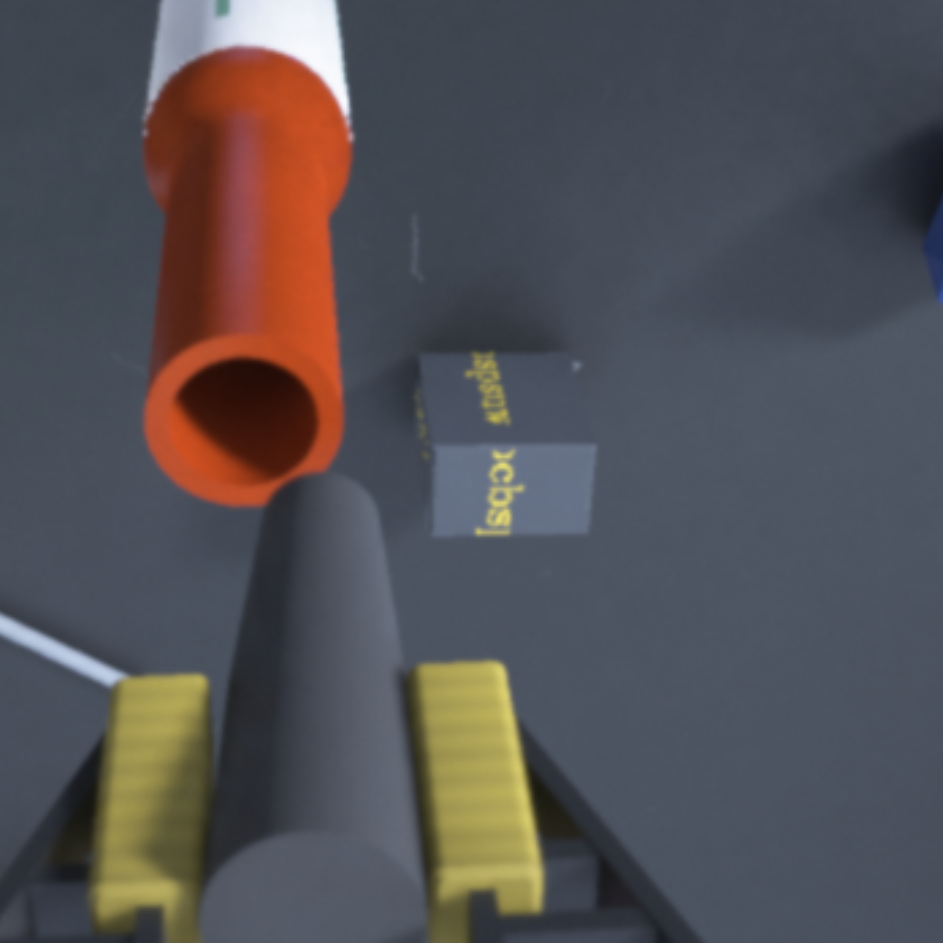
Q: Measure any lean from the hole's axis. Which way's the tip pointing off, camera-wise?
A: Away from the camera.
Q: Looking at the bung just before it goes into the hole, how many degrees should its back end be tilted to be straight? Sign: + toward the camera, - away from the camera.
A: -5°
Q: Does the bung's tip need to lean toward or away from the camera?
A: It needs to lean toward the camera.
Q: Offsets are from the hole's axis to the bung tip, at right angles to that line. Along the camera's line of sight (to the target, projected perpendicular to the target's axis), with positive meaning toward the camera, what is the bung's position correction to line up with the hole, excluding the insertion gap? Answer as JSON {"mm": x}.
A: {"mm": 4}
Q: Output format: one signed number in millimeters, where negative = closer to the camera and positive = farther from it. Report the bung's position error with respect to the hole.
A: 4
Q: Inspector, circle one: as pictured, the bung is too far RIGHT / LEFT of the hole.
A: Right
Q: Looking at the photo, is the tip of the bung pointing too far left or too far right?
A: It's pointing too far right.
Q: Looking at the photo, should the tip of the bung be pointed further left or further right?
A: It should be pointed further left.
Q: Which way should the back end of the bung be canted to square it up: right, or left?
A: It should be canted right.
